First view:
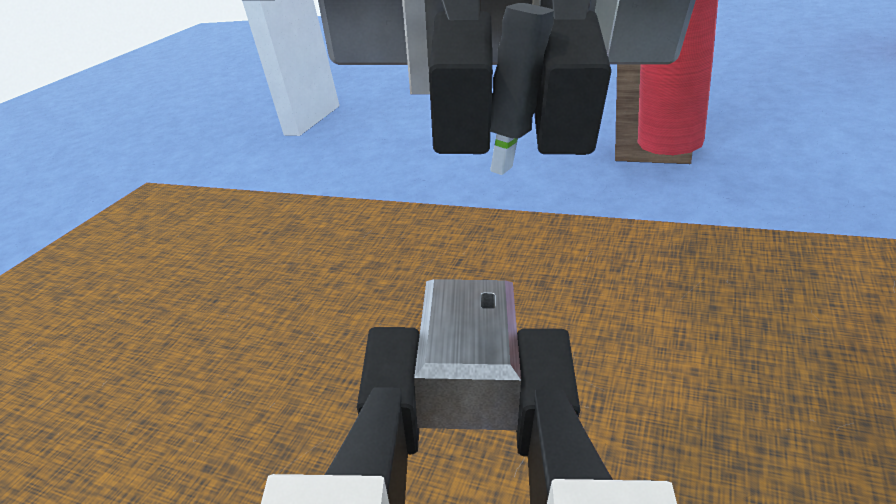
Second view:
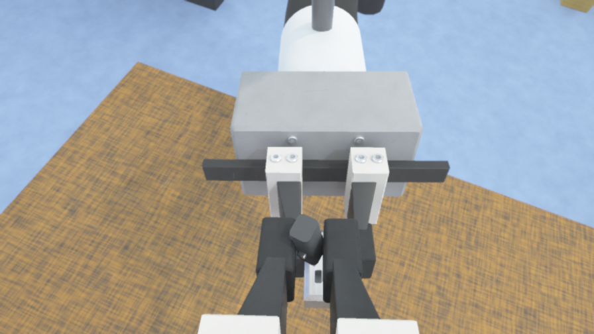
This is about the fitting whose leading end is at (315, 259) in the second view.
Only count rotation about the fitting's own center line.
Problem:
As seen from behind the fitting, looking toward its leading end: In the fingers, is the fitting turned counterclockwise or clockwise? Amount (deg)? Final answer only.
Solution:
Clockwise, 27°

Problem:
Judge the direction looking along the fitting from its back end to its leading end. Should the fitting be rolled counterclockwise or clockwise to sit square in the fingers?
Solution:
Counterclockwise

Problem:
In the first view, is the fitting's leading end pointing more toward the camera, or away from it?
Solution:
Away

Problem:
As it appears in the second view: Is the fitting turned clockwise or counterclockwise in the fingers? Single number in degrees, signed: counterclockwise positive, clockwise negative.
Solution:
-27

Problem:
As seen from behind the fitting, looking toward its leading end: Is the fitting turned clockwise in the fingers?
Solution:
Yes
